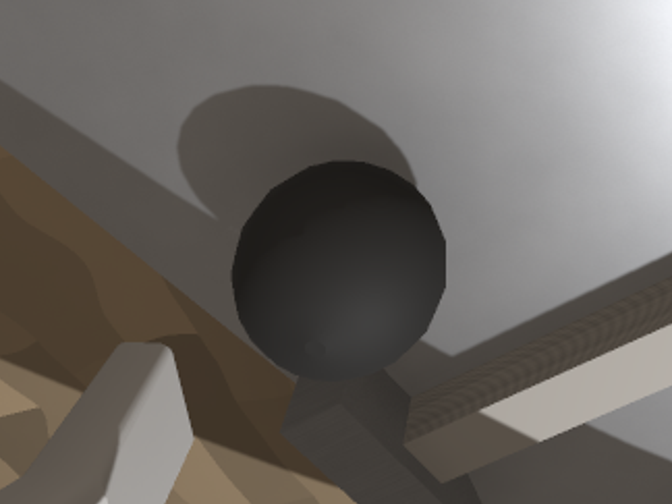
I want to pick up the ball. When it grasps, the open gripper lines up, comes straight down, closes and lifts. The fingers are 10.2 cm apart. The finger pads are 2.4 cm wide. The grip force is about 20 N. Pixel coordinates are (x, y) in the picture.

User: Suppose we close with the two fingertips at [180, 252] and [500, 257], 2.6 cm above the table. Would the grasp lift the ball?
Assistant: Yes.
